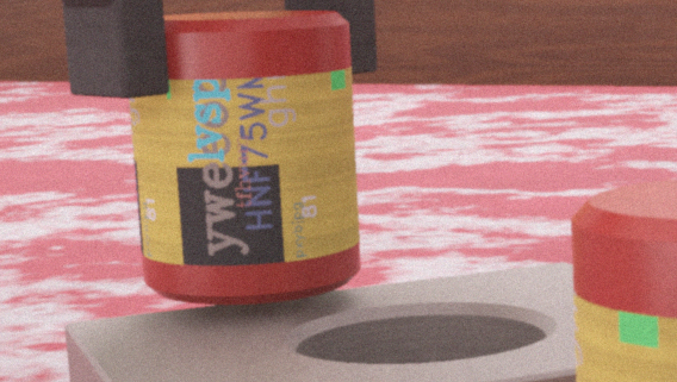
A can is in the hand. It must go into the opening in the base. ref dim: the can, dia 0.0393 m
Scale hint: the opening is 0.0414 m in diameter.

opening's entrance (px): [420, 330]
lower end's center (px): [254, 282]
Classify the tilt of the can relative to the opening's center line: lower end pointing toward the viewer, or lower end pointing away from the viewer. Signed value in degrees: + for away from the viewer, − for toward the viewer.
1
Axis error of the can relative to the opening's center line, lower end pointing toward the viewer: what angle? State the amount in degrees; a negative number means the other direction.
-1
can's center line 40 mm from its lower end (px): [240, 64]
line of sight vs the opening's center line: 77°
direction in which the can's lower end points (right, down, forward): [0.03, 0.98, 0.20]
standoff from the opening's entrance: 4 mm
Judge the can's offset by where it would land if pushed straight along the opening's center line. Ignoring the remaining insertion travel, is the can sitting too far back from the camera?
Yes.
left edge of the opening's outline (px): [294, 339]
